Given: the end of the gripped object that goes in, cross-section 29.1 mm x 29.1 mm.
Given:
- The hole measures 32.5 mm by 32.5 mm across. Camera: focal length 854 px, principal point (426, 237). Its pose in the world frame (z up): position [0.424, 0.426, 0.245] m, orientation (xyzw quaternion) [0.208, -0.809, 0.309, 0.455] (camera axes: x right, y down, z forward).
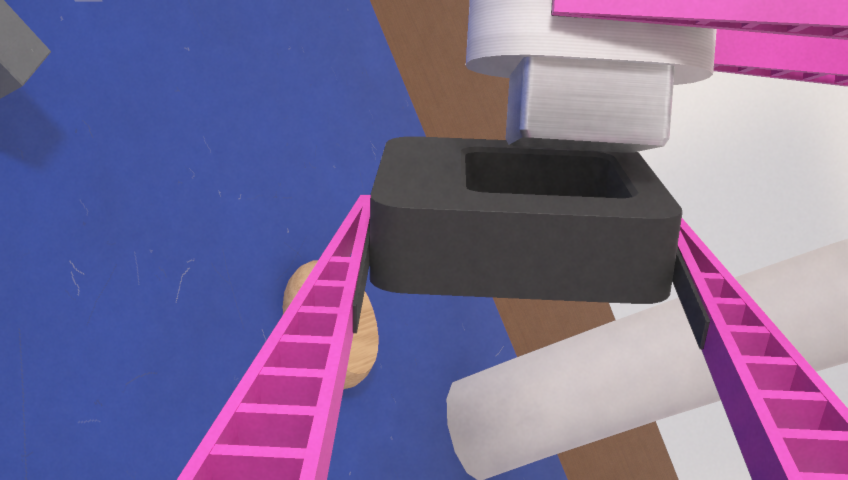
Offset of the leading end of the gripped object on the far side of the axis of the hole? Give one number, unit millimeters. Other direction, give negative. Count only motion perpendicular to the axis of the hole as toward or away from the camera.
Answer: +1.6
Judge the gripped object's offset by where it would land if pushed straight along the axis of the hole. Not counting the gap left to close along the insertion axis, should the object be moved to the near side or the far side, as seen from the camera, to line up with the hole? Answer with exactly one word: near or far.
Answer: near
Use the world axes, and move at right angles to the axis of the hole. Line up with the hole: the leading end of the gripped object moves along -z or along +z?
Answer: -z
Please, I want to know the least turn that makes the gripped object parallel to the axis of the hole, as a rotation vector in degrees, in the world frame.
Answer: [-9, 1, 16]
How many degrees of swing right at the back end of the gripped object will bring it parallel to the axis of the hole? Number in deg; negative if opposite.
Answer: +1
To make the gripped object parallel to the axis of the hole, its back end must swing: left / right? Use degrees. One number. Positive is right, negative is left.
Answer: +1
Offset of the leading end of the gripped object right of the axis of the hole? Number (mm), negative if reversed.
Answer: +7.3
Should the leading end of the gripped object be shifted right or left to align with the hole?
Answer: Left
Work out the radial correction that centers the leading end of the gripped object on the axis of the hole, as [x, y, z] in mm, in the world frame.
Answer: [4.0, 0.6, -6.2]
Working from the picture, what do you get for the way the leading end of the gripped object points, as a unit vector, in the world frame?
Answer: [-0.62, 0.69, -0.38]
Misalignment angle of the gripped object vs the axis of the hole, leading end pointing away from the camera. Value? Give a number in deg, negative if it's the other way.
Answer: -18
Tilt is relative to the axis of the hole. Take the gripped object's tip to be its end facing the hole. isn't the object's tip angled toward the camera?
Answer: yes
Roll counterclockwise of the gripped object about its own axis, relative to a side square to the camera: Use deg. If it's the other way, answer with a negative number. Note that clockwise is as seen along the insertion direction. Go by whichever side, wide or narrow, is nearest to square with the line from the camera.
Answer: +10
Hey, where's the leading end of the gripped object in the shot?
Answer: (581, 145)
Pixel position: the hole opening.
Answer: (543, 170)
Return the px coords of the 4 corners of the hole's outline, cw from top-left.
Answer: (465, 147), (608, 153), (636, 197), (466, 190)
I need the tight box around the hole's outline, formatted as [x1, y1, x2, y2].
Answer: [465, 147, 636, 197]
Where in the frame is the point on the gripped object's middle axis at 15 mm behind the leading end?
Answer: (586, 72)
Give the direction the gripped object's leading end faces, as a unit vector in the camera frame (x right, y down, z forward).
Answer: [-0.06, 1.00, 0.05]
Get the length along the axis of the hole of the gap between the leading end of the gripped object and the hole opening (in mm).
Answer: 5.4
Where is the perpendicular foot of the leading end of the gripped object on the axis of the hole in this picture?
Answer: (545, 144)
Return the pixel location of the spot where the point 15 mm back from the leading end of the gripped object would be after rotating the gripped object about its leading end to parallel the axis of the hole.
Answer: (588, 73)
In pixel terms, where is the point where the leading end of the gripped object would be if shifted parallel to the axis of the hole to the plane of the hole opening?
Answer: (578, 170)
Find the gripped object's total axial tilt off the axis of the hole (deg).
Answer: 18
